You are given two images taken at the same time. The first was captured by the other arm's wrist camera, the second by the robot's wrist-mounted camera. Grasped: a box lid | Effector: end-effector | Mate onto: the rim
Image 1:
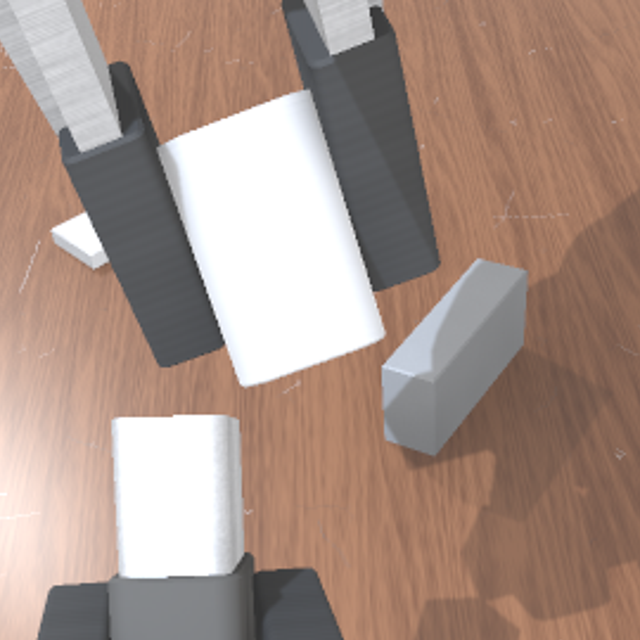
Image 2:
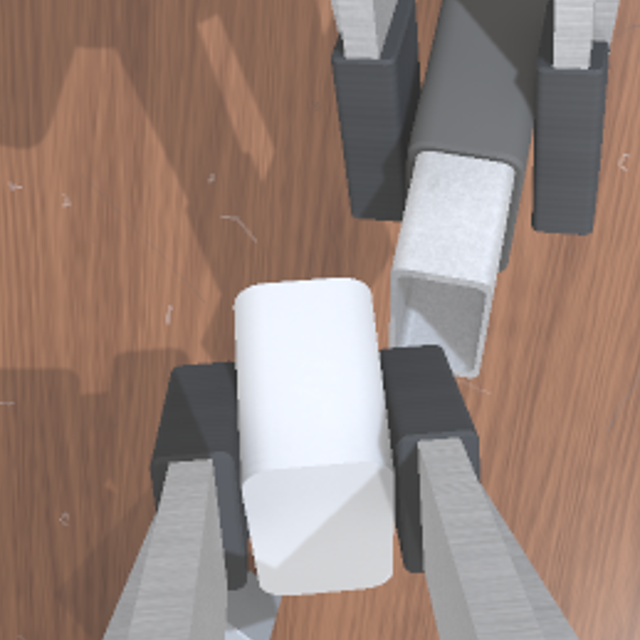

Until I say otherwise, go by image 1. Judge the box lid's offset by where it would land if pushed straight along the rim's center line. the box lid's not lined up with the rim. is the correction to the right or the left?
to the left
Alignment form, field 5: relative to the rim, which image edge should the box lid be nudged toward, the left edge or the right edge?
Left edge
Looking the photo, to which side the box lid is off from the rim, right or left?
Right
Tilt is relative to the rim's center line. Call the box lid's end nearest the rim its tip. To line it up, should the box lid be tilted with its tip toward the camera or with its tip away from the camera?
Tilt it 10° with its tip toward the camera.
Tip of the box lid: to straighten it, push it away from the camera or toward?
Toward
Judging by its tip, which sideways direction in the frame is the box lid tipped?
Right
